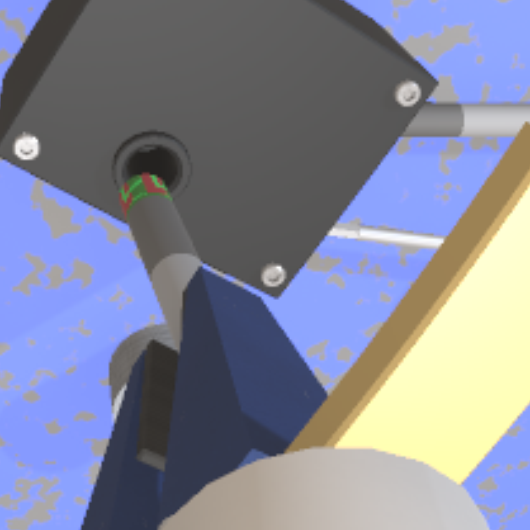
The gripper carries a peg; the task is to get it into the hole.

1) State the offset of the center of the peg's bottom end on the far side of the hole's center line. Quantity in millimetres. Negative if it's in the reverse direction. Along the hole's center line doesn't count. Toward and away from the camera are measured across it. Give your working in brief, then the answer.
Tip at (142, 194), hole at (152, 171)
Gap along the axis ≈ 11.9 mm
Pushed straight in, it lands at (138, 168)
Its miss has a component of 6.0 px to the near side
Scale that way ≈ 4.4 px/mm
Offset = 6.0 / 4.4 = 1.4 mm
So: -1.4

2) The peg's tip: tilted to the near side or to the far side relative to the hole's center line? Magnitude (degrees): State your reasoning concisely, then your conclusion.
Tip at (142, 194)
20 mm back along its center line: (168, 254)
If it were straight, that would be at (151, 246)
The difference has a component of 10.9 px to the far side
At about 4.9 px/mm, that's 10.9 / 4.9 = 2.2 mm
Its rear end leans asin(2.2 / 20) = 6° that way, so its tip points to the near side
So: Near side, 6°

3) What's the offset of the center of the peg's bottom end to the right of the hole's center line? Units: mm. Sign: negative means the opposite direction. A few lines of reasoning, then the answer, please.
Tip at (142, 194), hole at (152, 171)
Gap along the axis ≈ 11.9 mm
Pushed straight in, it lands at (138, 168)
Its miss has a component of 13.4 px left
Scale that way ≈ 4.9 px/mm
Offset = 13.4 / 4.9 = 2.7 mm
So: -2.7

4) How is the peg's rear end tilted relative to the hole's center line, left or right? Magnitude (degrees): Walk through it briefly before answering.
Tip at (142, 194)
20 mm back along its center line: (168, 254)
If it were straight, that would be at (151, 246)
The difference has a component of 14.5 px right
At about 5.73 px/mm, that's 14.5 / 5.73 = 2.5 mm
Its rear end leans asin(2.5 / 20) = 7° that way, so its tip points left
So: Right, 7°
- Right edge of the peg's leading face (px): (166, 188)
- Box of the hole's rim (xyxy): [127, 148, 178, 194]
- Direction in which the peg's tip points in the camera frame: [-0.27, -0.41, 0.87]
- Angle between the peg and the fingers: 18°
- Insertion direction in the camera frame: [-0.13, -0.33, 0.94]
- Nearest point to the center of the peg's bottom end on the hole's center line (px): (157, 198)
